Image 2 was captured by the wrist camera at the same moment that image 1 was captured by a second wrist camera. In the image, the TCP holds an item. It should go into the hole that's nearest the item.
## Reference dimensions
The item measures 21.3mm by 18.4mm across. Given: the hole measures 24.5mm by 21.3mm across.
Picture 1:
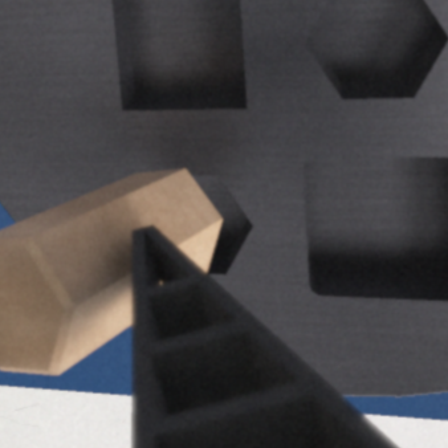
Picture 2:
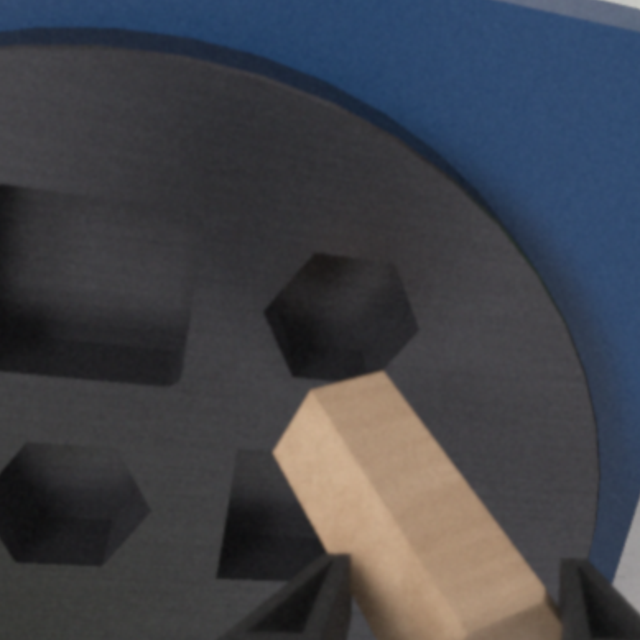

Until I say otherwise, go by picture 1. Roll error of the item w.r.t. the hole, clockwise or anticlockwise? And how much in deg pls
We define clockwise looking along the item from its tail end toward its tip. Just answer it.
Anticlockwise, 11 degrees
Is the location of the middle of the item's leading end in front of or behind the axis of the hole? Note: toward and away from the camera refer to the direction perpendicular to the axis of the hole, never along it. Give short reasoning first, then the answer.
Picture 1: tip at (173, 220), hole at (192, 224)
Picture 2: tip at (343, 427), hole at (343, 320)
Let g be the gap along the axis, d the offset away from picture 1's camera, and s the offset to the right in picture 1
s ≈ -3.7 mm
In picture 1 it looks 0.4 mm out along the axis: 0.44 g + 0.9 d + 0.02 s = 0.4
In picture 2 it looks 15.0 mm out along the axis: 0.42 g - 0.67 d - 0.61 s = 15.0
Solving: g = 17.5 mm, d = -8.0 mm
=> In front
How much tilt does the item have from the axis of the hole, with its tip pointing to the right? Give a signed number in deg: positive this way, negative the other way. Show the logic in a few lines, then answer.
Tip at (173, 220)
30 mm back along its center line: (72, 274)
If it were straight, that would be at (139, 306)
The difference has a component of 74.5 px to the left
At about 6.78 px/mm, that's 74.5 / 6.78 = 11.0 mm
Its tail end leans asin(11.0 / 30) = 22° that way, so its tip points to the right
=> 22
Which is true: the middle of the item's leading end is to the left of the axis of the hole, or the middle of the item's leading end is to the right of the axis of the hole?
Left
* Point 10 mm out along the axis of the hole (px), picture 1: (184, 247)
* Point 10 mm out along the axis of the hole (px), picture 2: (348, 349)
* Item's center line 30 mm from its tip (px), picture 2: (441, 578)
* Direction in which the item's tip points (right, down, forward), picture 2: [-0.52, -0.49, 0.70]
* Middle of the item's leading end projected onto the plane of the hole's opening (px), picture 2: (334, 371)
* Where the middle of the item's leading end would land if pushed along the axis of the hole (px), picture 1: (187, 183)
